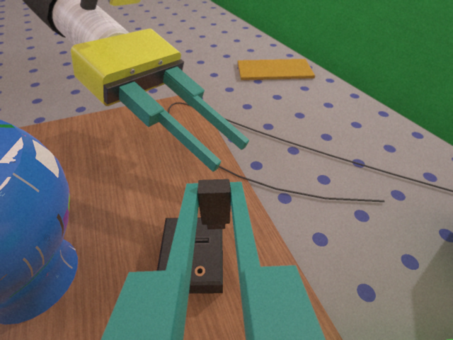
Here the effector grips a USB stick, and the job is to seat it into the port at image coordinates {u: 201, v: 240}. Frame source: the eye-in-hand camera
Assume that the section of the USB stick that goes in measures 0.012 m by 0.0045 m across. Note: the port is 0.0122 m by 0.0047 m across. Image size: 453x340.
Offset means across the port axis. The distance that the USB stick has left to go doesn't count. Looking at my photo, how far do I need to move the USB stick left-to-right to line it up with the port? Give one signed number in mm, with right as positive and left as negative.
-11.6 mm
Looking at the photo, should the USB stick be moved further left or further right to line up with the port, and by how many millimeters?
Further left, 11.6 mm
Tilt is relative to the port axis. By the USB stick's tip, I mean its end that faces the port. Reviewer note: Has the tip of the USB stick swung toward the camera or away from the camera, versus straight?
The tip has swung 6.6° away from the camera.
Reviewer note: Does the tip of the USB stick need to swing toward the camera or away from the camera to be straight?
The tip needs to swing 6.6° toward the camera.
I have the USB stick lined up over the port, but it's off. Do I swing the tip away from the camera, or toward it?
Toward the camera.
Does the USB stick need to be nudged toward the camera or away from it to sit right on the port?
Away from it
